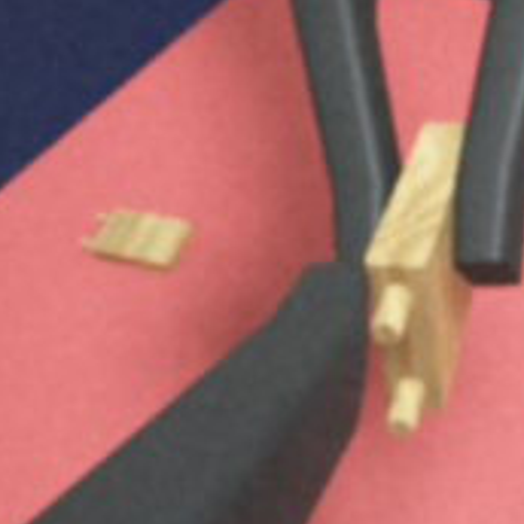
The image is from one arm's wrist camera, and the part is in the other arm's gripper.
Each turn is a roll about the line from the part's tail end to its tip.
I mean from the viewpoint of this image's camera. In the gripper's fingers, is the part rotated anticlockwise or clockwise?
Clockwise
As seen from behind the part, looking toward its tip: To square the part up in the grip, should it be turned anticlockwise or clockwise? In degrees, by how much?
Clockwise, 8 degrees
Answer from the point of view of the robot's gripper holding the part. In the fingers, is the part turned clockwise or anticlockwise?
Anticlockwise
